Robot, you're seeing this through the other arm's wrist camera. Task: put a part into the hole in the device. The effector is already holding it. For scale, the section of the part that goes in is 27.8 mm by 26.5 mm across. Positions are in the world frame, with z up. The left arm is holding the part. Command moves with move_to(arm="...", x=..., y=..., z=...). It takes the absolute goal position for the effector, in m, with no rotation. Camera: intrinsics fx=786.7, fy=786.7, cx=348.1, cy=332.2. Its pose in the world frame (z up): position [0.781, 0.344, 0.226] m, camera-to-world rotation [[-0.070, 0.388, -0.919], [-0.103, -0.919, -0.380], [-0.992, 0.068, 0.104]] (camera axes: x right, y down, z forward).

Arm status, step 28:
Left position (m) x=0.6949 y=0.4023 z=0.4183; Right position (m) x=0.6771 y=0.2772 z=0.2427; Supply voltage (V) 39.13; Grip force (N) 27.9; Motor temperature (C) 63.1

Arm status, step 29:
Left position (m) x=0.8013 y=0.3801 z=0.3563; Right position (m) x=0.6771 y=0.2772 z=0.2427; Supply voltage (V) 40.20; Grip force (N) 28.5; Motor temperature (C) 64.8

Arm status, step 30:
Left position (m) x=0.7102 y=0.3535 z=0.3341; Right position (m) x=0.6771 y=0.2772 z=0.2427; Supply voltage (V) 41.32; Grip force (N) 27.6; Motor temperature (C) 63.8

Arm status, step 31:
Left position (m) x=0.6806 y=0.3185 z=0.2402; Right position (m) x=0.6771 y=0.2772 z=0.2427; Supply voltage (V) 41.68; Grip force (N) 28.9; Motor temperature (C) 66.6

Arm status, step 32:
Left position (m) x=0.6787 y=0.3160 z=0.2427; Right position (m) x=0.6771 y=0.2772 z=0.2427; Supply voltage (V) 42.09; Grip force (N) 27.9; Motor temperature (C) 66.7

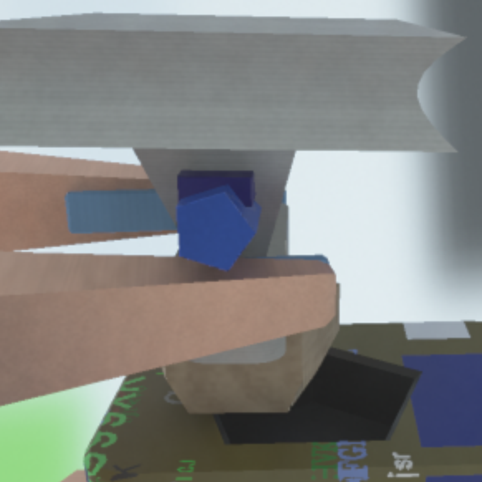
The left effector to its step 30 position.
move_to(arm="left", x=0.7102, y=0.3535, z=0.3341)

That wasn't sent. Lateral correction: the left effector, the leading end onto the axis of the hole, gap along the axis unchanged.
move_to(arm="left", x=0.6781, y=0.3151, z=0.2332)

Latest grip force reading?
27.9 N
